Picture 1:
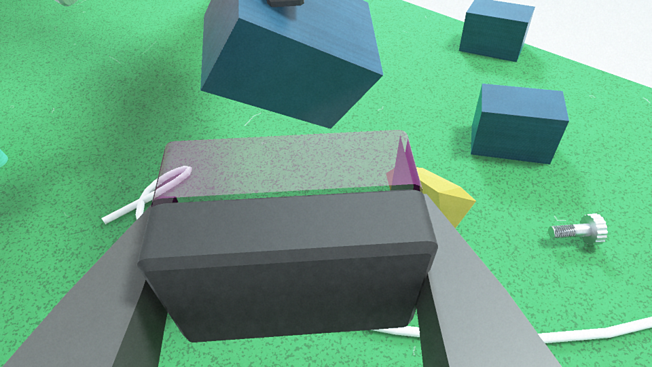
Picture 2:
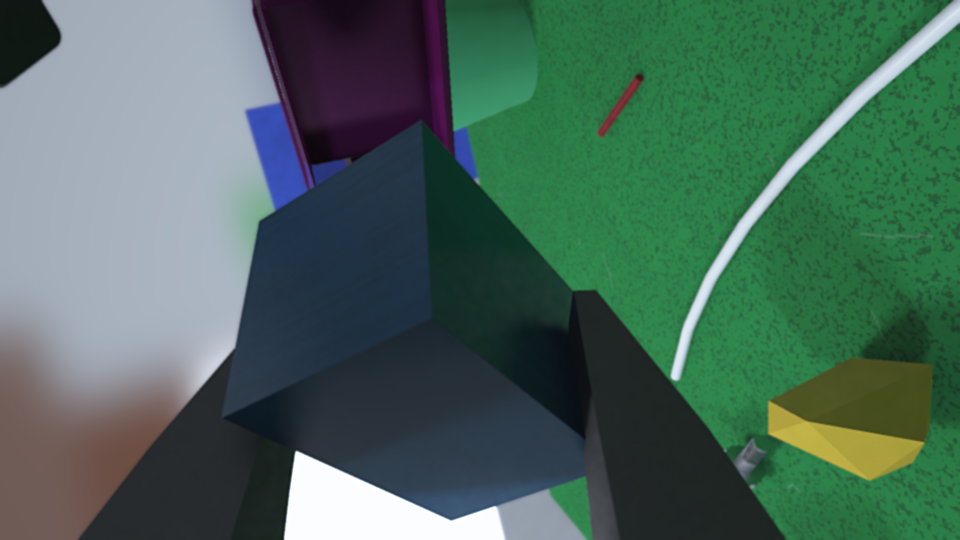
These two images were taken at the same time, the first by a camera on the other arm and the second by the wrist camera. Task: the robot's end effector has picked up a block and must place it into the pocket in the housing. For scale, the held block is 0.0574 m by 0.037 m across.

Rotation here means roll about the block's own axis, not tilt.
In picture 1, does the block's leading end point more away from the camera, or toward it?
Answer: Toward
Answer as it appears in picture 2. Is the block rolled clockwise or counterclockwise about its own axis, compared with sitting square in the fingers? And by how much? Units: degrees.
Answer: Counterclockwise, 31 degrees
